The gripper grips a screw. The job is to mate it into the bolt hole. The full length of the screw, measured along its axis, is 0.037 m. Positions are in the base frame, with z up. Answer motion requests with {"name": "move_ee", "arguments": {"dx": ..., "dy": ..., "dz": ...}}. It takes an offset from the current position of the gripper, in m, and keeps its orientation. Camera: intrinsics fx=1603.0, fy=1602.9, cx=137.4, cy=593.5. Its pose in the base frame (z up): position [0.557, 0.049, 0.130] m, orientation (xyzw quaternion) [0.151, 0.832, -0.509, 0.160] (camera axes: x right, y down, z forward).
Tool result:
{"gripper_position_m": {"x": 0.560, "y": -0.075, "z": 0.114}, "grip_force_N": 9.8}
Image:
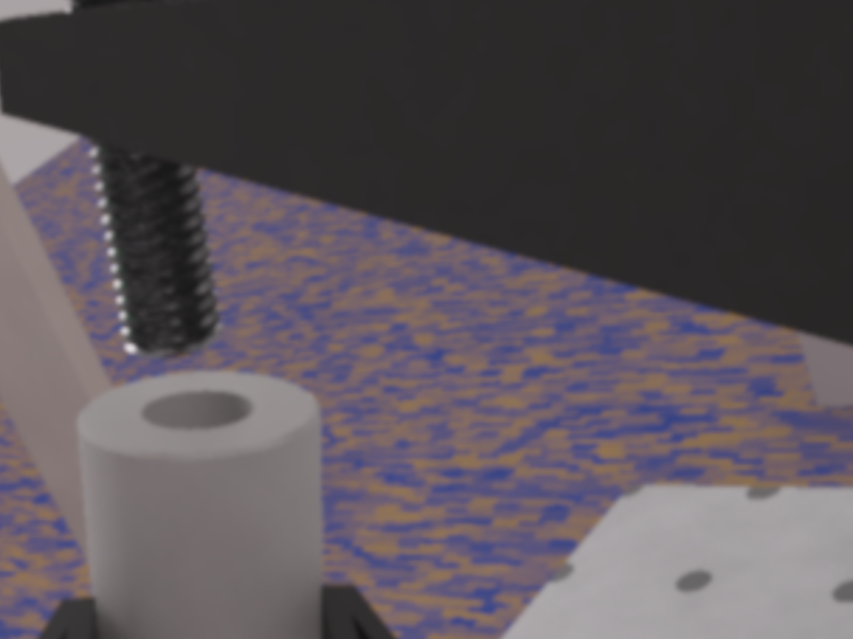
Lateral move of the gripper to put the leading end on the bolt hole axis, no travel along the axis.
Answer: {"name": "move_ee", "arguments": {"dx": -0.001, "dy": 0.000, "dz": -0.001}}
